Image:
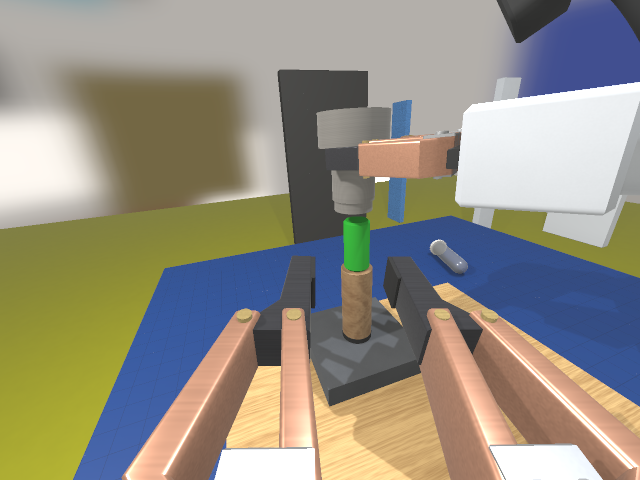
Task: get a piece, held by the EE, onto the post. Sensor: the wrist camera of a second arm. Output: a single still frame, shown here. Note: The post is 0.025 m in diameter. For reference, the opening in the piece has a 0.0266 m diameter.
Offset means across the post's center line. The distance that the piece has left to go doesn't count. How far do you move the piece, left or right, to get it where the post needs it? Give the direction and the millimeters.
3.0 mm right

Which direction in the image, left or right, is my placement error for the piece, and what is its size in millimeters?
Left, 3.0 mm
